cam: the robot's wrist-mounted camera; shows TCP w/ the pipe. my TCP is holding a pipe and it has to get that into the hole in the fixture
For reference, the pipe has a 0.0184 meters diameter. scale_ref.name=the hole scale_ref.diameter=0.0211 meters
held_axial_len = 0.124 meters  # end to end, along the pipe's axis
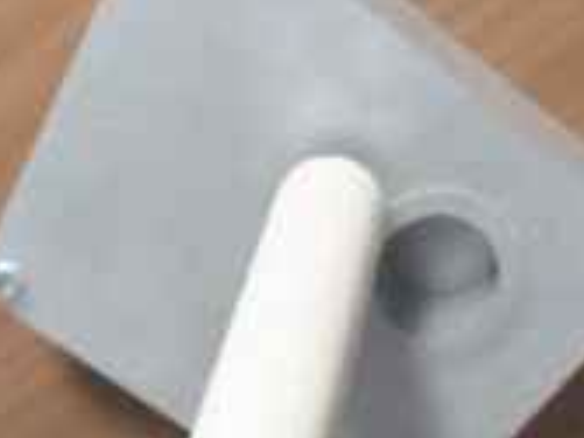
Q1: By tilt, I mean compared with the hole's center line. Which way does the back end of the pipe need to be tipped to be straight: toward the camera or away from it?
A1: The back end needs to be tipped toward the camera.
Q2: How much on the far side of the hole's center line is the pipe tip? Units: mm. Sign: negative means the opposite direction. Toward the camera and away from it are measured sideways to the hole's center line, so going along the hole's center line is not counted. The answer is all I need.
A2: -8
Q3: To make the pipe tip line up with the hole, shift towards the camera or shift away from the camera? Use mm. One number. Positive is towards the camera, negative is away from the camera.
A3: -8
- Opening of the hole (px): [435, 278]
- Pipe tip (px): [330, 214]
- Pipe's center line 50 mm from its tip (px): [279, 389]
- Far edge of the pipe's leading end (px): [319, 265]
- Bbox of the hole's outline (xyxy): [373, 214, 499, 338]
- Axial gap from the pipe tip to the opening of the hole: 3 mm
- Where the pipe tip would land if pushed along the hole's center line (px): [332, 207]
